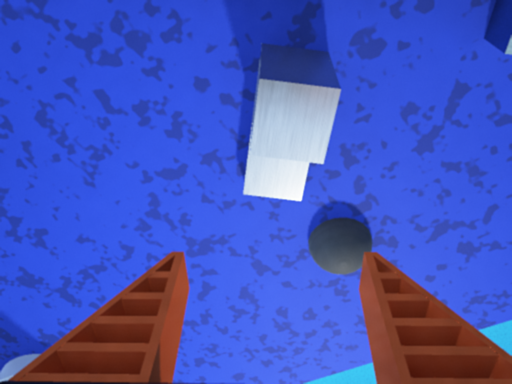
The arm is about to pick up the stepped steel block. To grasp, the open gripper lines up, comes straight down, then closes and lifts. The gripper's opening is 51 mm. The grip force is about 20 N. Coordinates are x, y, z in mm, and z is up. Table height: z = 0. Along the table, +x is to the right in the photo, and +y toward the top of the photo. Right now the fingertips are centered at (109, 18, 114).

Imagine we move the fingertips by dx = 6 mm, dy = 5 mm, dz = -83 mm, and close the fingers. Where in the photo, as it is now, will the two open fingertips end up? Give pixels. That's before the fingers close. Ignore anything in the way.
(229, 129) and (346, 128)

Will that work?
Yes

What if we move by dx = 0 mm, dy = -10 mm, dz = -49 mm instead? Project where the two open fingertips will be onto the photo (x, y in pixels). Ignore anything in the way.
(208, 201) and (337, 201)

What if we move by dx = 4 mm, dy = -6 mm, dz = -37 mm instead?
(213, 211) and (352, 210)

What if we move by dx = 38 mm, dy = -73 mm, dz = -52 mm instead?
(296, 307) and (403, 307)

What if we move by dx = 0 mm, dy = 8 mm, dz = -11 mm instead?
(190, 226) and (359, 226)

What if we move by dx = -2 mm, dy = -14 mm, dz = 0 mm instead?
(184, 303) and (349, 304)

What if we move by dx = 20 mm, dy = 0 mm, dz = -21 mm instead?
(257, 227) and (413, 227)

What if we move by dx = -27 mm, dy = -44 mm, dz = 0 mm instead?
(121, 360) and (265, 362)
